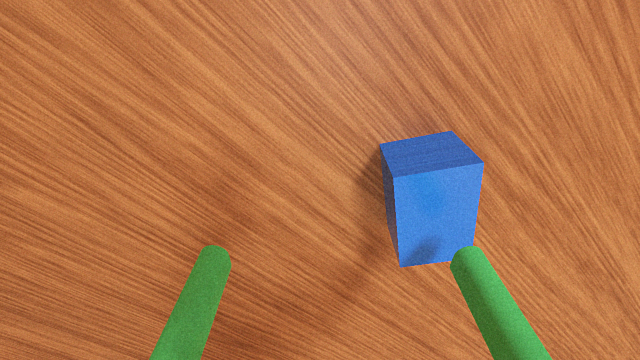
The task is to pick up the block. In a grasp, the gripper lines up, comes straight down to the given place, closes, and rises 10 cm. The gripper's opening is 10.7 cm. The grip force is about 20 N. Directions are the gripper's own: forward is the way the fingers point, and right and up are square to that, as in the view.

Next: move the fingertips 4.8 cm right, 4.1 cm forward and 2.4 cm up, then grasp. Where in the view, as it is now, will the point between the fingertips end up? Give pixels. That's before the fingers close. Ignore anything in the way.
(423, 173)

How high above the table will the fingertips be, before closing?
1.8 cm

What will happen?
It's held firmly, and lifts cleanly.
